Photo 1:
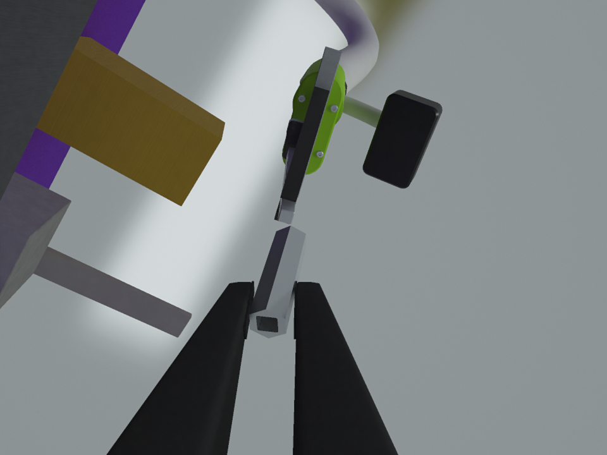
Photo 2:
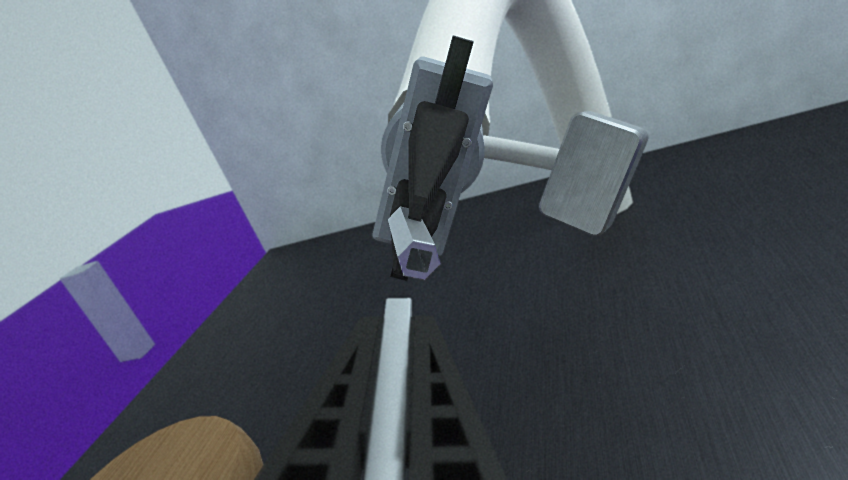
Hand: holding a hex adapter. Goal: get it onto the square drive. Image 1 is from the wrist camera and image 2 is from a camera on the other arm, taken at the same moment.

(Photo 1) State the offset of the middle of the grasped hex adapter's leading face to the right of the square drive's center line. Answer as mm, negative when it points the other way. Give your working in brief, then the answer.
Leading end at (291, 238), square drive at (286, 217)
Gap along the axis ≈ 24.4 mm
Pushed straight on, it lands at (293, 208)
Its miss has a component of 7.0 px to the right
Scale that way ≈ 2.3 px/mm
Offset = 7.0 / 2.3 = 3.0 mm
Final answer: 3.0

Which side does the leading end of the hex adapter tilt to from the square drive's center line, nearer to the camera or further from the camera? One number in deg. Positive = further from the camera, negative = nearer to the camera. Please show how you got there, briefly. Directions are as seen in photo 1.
If it were straight, the hex adapter would be seen about 33° from end-on
It's seen about 39° from end-on
Its back end leans 39 - 33 = 6° further from the camera, so its leading end points nearer to the camera
Final answer: -6

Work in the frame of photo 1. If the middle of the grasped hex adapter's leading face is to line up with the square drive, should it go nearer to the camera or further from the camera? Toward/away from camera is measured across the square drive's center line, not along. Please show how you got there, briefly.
Photo 1: leading end at (291, 238), square drive at (286, 217)
Photo 2: leading end at (419, 260), square drive at (399, 308)
Let g be the gap along the axis, d the offset away from photo 1's camera, and s the offset to the right in photo 1
s ≈ 3.1 mm
In photo 1 it looks 8.1 mm out along the axis: 0.5 g + 0.87 d - 0.01 s = 8.1
In photo 2 it looks 4.8 mm across the axis (right is positive): -1.0 d + 0.07 s = 4.8
Solving: g = 24.2 mm, d = -4.6 mm
Final answer: Further

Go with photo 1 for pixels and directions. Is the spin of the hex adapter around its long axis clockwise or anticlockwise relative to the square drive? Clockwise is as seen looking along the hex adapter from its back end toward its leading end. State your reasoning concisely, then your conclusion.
Across its leading end, its midline runs from (276, 237) to (306, 240)
Matched to the square drive, that would run from (277, 234) to (305, 243)
So it's rolled about 15° anticlockwise
Final answer: Anticlockwise

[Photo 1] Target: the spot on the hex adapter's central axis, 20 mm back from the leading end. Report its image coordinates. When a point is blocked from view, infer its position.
(281, 273)

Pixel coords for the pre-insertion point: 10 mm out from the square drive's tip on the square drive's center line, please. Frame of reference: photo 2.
(400, 290)

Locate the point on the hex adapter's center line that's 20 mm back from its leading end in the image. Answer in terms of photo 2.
(411, 241)

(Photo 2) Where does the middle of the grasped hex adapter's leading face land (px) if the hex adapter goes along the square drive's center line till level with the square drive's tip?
(418, 300)
